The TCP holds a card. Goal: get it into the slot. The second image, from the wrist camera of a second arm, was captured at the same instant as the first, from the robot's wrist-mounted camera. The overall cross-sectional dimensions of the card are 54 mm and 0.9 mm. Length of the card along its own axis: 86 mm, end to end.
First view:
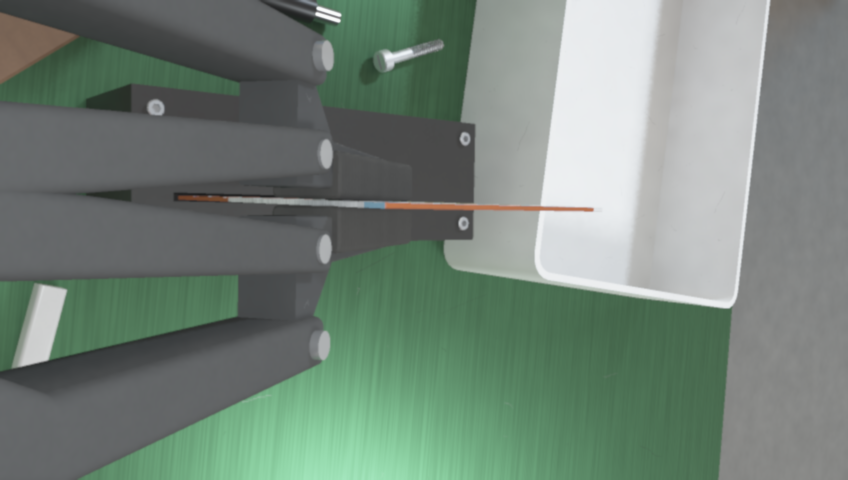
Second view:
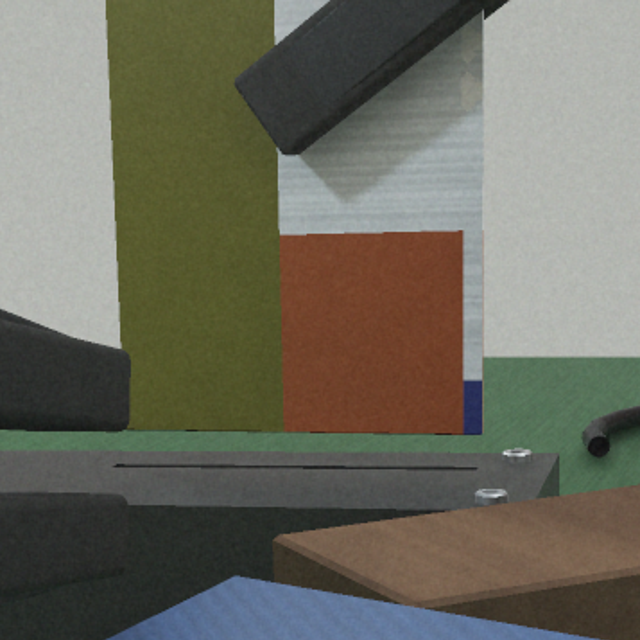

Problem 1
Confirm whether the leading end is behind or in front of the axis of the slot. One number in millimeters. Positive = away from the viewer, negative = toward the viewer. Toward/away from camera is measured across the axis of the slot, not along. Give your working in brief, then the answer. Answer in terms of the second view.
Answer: The second view: leading end at (297, 432), slot at (289, 467)
The first view: leading end at (278, 199), slot at (273, 199)
Let g be the gap along the axis, d the offset away from the second view's camera, and s the offset to the right in the second view
s ≈ 1.4 mm
In the second view it looks 5.1 mm out along the axis: 0.98 g + 0.19 d = 5.1
In the first view it looks 0.2 mm across the axis (down is positive): 0.97 d + 0.23 s = 0.2
Solving: g = 5.2 mm, d = -0.1 mm
Answer: -0.1

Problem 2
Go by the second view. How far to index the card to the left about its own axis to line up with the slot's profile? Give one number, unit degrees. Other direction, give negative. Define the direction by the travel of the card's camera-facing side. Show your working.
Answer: Across its leading end, its midline runs from (134, 430) to (472, 434)
Matched to the slot, that would run from (134, 430) to (472, 434)
So it's rolled about 0°
Answer: 0

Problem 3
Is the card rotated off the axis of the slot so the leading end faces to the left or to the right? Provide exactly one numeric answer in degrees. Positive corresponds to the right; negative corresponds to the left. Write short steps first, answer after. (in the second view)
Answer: Leading end at (297, 432)
50 mm back along its center line: (290, 80)
If it were straight, that would be at (284, 80)
The difference has a component of 5.5 px to the right
At about 7.13 px/mm, that's 5.5 / 7.13 = 0.8 mm
Its tail end leans asin(0.8 / 50) = 1° that way, so its leading end points to the left
Answer: -1
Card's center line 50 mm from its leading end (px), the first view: (388, 203)
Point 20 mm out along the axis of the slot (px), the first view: (311, 199)
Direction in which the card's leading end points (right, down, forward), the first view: [-0.63, -0.06, 0.77]
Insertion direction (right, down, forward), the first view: [-0.64, -0.04, 0.76]
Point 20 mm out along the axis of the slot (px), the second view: (284, 331)
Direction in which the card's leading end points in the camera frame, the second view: [0.04, 0.97, 0.22]
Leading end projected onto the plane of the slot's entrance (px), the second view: (299, 466)
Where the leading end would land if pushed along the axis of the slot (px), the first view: (268, 199)

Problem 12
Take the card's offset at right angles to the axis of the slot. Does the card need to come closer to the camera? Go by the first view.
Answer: No.

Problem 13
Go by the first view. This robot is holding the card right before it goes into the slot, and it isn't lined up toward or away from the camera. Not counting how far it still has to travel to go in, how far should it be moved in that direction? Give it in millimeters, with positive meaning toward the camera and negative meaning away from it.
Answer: -1.4 mm
